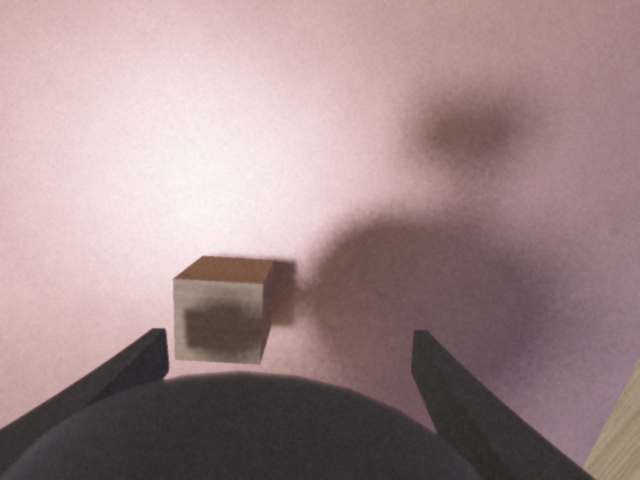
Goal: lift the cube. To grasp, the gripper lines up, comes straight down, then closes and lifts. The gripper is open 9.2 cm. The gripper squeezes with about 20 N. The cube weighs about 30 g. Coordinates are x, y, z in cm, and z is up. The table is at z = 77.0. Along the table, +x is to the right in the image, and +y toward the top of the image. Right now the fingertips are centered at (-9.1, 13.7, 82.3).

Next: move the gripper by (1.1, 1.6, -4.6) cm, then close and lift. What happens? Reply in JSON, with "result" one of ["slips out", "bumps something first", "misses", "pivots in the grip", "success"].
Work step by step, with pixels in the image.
Open fingertips: (225, 271) and (410, 272)
Their height above the table: 0.6 cm
Way in: a finger hits the cube at (207, 309).
Answer: {"result": "bumps something first"}
